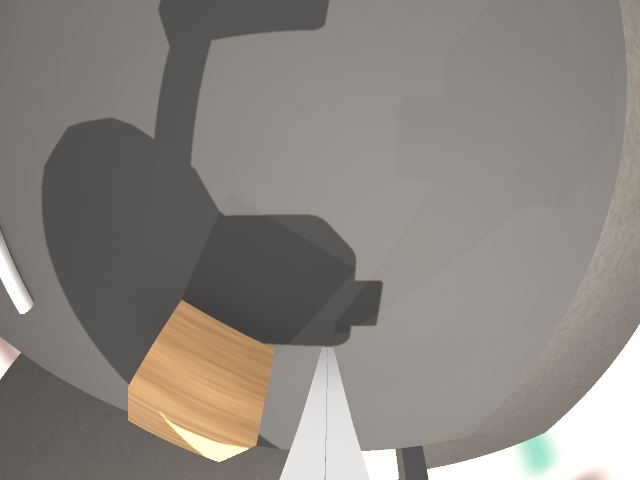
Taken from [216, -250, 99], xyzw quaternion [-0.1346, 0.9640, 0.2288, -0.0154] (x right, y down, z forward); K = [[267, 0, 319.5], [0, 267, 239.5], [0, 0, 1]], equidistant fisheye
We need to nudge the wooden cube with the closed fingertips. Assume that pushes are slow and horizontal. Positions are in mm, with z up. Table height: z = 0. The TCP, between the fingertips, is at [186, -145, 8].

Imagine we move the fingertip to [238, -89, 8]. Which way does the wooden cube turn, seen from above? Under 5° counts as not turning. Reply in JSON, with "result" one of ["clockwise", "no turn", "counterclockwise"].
{"result": "clockwise"}

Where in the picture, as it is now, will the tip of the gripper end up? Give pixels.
[226, 382]

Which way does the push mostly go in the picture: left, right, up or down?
left

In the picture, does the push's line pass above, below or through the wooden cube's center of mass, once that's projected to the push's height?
Below it

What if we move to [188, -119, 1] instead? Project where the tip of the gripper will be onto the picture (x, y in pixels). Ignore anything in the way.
[313, 368]

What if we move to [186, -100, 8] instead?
[306, 392]

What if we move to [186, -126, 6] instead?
[319, 368]

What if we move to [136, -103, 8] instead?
[381, 399]
